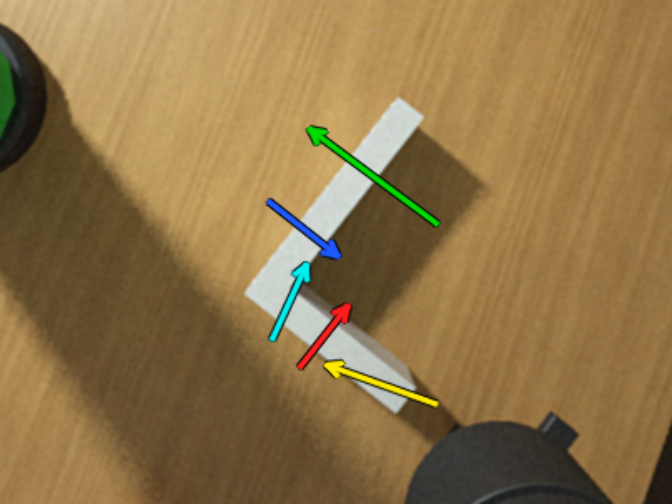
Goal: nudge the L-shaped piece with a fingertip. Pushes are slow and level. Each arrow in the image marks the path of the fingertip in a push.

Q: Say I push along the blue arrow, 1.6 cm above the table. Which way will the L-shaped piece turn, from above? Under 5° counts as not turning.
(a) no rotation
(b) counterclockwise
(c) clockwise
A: a
